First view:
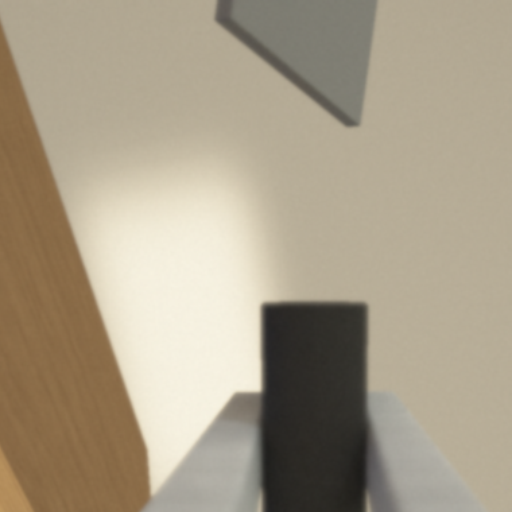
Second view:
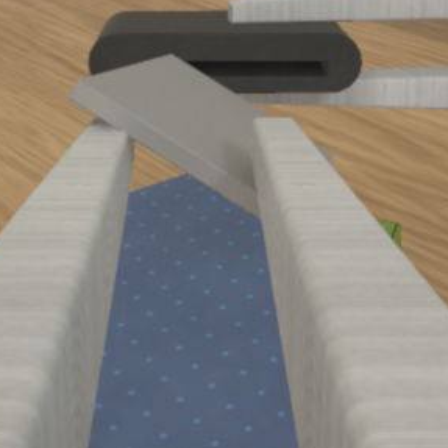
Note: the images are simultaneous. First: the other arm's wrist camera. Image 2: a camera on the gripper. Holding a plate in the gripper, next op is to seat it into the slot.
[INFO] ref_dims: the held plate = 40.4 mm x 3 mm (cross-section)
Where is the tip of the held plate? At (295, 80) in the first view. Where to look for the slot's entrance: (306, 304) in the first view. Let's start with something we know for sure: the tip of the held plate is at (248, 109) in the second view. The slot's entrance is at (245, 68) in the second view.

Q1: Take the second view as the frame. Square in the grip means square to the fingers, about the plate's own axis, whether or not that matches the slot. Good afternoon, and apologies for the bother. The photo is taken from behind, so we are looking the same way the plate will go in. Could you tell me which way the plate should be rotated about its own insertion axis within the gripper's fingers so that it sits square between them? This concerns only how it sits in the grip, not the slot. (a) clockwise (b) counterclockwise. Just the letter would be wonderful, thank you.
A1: b

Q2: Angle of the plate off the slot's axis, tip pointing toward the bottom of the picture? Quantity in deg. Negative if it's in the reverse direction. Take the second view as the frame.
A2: 8

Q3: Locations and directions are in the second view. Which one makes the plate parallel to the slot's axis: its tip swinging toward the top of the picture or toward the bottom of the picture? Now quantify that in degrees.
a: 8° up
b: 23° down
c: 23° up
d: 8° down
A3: a

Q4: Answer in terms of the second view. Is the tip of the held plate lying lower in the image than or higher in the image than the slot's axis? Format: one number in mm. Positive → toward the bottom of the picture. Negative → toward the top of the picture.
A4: 1.7

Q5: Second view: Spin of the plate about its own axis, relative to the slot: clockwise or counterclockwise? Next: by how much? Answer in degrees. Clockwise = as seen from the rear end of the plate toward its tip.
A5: 31° clockwise
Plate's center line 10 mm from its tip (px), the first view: (304, 20)
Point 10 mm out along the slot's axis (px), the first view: (306, 243)
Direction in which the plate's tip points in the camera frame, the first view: [-0.14, 0.99, -0.04]
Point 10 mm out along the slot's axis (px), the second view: (247, 76)
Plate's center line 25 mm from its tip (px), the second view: (237, 123)
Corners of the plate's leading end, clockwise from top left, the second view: (171, 54), (332, 154), (325, 166), (164, 65)
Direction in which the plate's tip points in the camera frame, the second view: [0.14, -0.12, 0.98]
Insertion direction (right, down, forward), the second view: [0.00, -0.25, 0.97]
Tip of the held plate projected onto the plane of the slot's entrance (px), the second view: (240, 75)
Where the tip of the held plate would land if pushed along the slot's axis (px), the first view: (296, 304)

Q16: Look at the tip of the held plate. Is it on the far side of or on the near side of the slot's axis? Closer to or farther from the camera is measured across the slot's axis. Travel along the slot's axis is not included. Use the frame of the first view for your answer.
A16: Far side

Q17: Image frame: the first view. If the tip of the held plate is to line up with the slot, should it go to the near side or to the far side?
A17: Near side

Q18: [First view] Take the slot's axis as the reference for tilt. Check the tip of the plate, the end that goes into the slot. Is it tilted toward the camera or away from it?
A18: Toward the camera

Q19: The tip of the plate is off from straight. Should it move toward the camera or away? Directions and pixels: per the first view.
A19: away
